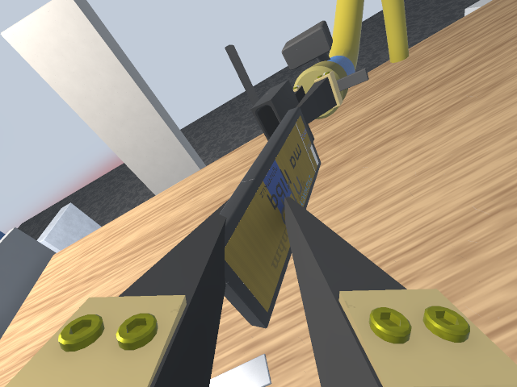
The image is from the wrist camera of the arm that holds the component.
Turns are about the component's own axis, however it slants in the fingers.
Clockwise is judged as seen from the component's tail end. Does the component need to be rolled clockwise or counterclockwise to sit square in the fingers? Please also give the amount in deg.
27 degrees clockwise
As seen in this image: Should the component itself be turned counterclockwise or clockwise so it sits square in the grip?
Clockwise
